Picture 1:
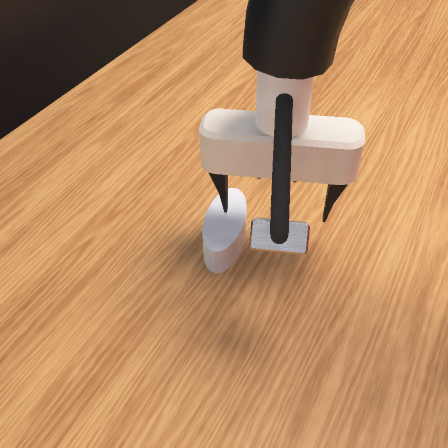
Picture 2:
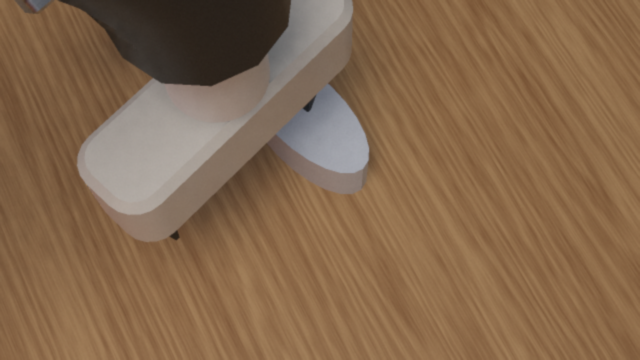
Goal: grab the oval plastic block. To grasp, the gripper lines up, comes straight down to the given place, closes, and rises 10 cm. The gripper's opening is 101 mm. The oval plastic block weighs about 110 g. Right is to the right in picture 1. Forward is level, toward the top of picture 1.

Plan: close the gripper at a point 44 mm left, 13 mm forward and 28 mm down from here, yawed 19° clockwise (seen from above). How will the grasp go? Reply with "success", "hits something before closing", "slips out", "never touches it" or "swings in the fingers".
success
